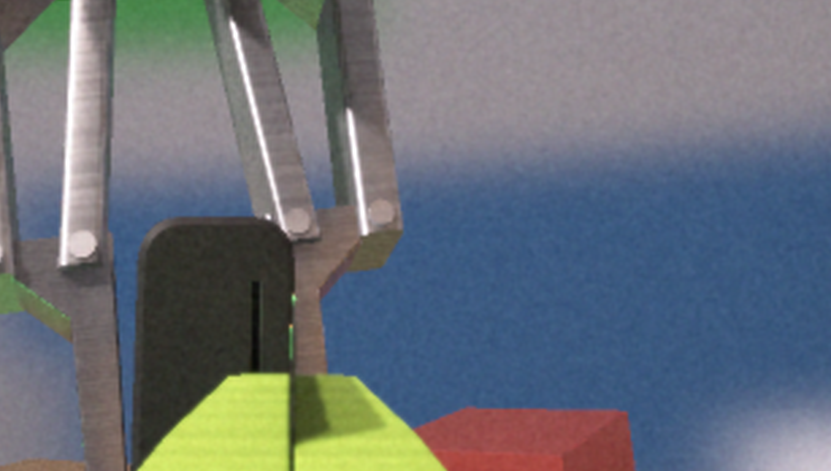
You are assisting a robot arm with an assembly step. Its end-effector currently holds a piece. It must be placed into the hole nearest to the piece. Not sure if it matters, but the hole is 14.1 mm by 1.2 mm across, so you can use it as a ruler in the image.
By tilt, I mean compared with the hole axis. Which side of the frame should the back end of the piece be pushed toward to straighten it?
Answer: Right

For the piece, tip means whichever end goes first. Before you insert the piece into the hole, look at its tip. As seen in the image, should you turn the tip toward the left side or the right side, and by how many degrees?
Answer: The left side, 7 degrees

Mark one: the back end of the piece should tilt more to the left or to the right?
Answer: right

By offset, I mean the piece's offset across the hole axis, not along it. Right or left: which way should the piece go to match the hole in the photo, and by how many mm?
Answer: Left, 5.0 mm

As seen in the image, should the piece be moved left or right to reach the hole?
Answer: Left

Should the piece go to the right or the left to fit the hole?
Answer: It should go to the left.

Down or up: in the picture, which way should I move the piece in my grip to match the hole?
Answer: up
